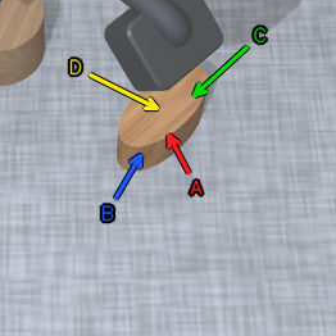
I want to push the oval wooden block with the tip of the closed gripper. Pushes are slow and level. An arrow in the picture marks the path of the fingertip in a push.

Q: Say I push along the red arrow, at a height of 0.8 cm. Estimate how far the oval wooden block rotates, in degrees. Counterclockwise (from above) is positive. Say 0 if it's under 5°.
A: 0
